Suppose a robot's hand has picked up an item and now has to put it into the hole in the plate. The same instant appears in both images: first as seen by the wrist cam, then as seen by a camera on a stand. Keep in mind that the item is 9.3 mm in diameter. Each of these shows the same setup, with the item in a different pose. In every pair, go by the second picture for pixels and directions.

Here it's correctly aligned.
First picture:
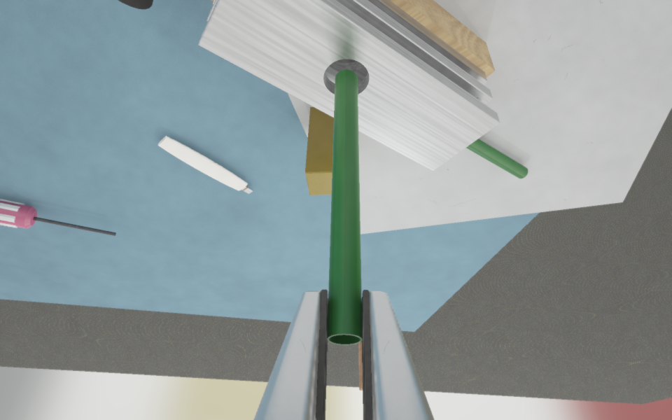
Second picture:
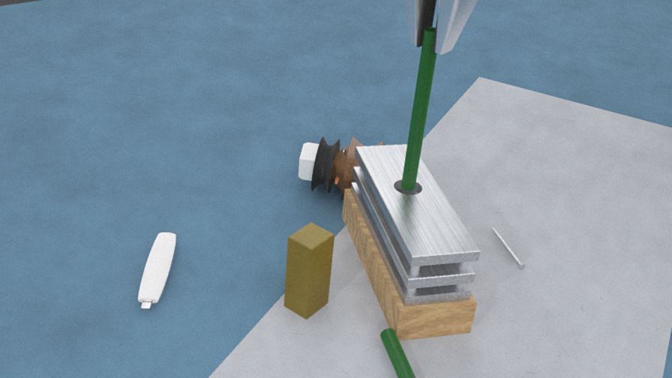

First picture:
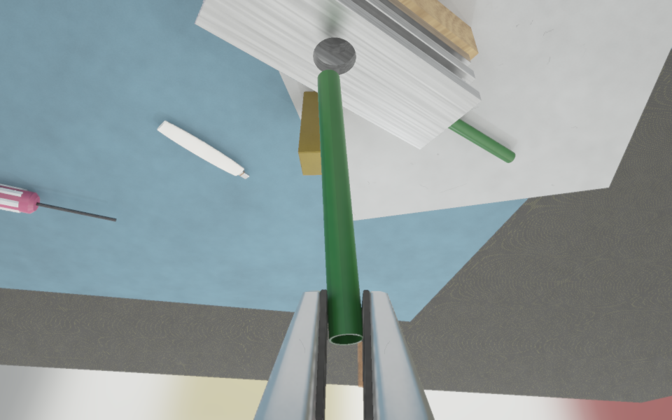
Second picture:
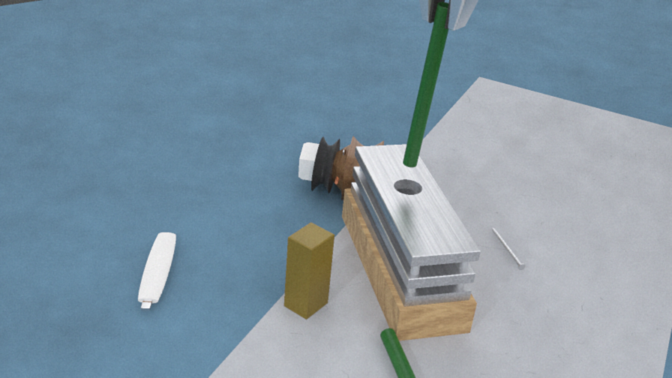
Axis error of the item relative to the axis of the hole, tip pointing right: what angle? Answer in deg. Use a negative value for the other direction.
-3
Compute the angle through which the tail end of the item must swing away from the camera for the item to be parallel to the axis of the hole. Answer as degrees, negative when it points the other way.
+2
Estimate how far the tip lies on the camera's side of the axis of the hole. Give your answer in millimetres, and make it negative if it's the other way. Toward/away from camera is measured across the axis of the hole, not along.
-2.0
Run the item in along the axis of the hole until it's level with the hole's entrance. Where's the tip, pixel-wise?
(406, 185)
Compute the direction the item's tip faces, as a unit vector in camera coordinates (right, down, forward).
[-0.14, 0.81, 0.57]

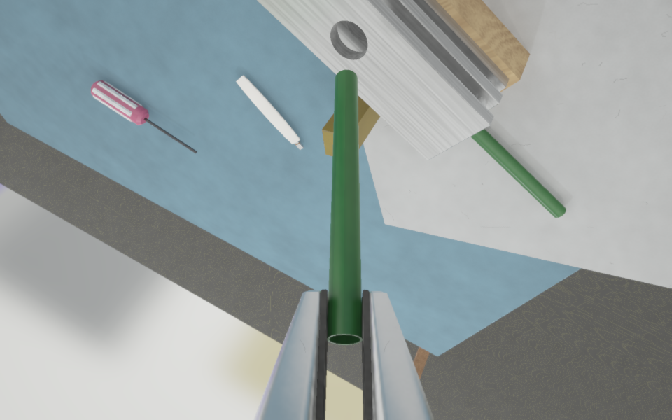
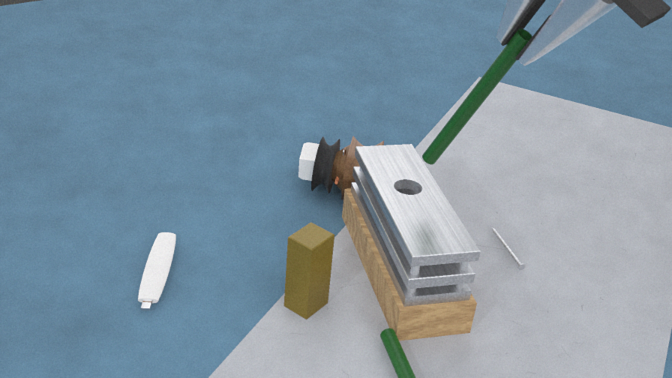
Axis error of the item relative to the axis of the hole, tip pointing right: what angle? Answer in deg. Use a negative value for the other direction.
-21
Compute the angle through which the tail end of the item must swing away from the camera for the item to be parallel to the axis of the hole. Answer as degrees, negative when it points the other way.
+15
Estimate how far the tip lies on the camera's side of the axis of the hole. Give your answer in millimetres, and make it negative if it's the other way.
+5.5
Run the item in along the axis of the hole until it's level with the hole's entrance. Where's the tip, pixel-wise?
(422, 193)
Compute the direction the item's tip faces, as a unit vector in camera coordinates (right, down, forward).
[-0.38, 0.57, 0.72]

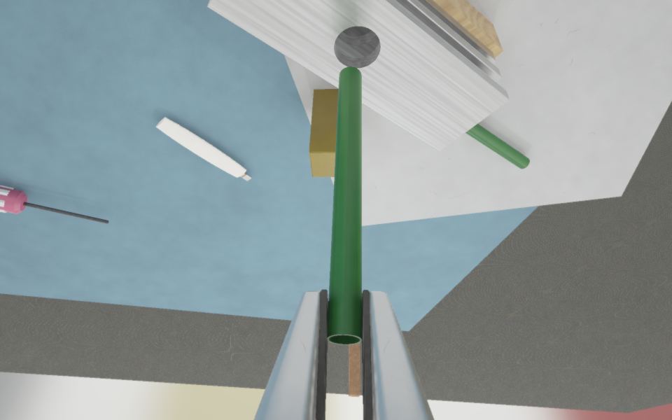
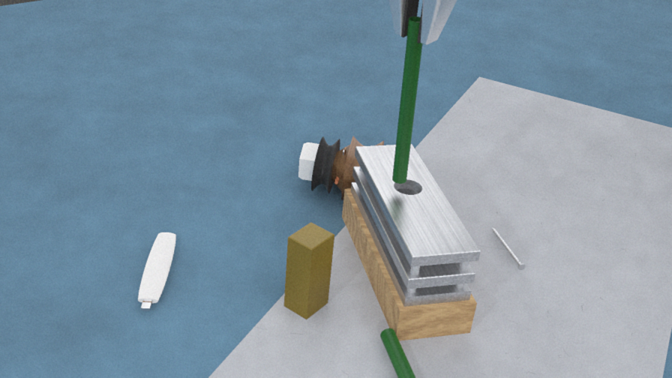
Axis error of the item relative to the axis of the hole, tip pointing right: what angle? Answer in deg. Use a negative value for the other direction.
+2
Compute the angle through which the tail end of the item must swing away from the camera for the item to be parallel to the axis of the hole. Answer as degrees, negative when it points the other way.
+1
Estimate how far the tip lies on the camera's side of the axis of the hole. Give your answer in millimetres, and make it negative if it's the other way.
+5.3
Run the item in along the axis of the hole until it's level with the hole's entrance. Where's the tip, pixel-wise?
(397, 189)
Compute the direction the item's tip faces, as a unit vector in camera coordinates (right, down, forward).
[-0.05, 0.83, 0.55]

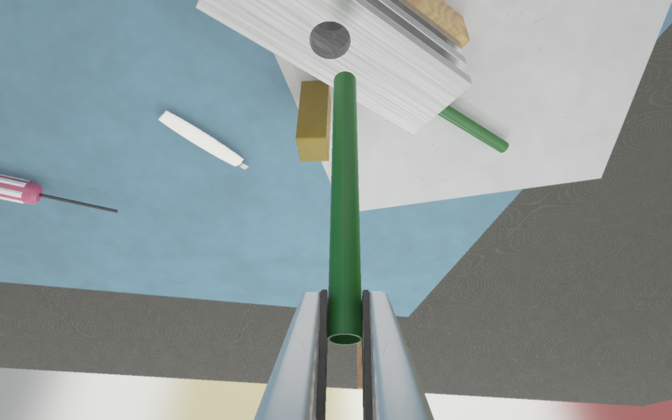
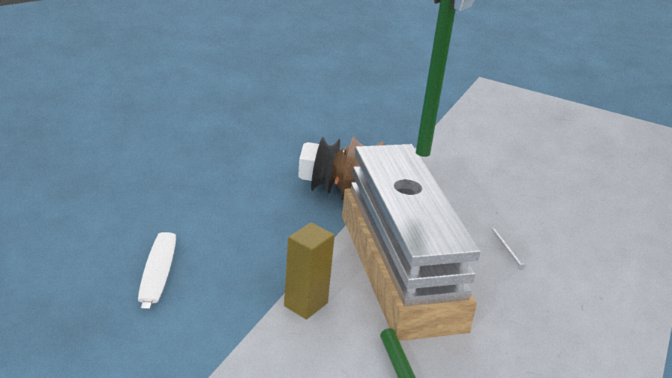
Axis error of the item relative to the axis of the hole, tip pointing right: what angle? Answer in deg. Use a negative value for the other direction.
0
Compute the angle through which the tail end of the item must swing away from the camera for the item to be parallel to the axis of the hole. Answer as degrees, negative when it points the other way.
0
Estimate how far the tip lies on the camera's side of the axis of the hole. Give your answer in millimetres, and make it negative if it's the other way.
+3.6
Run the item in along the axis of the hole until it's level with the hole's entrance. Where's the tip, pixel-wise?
(416, 191)
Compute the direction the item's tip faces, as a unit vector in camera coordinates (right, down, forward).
[-0.09, 0.84, 0.54]

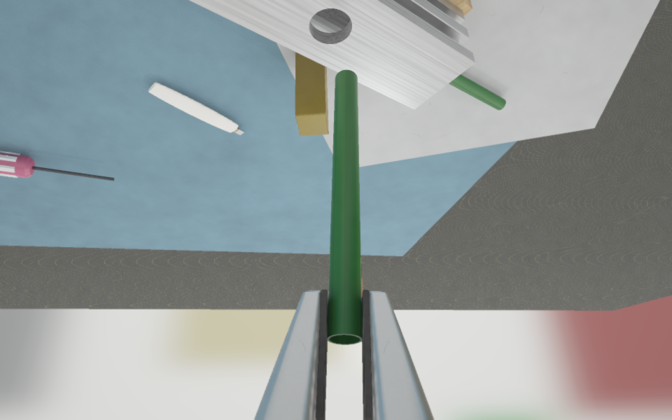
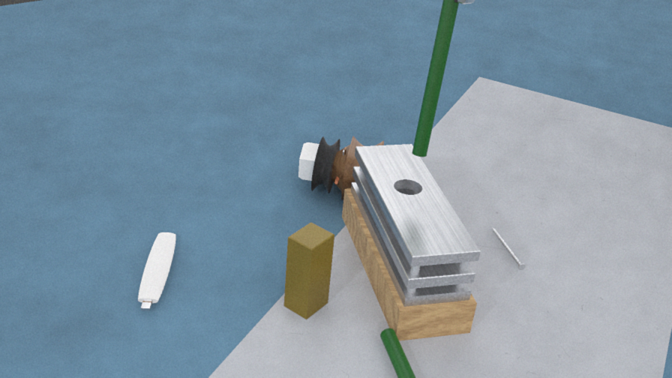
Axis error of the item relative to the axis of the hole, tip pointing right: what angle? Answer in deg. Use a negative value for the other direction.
-3
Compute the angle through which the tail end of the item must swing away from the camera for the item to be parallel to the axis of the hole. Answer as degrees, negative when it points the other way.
-10
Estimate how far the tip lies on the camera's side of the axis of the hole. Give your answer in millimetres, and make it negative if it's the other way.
+4.6
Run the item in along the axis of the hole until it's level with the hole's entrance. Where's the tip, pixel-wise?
(413, 191)
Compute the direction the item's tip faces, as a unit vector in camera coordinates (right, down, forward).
[-0.15, 0.91, 0.39]
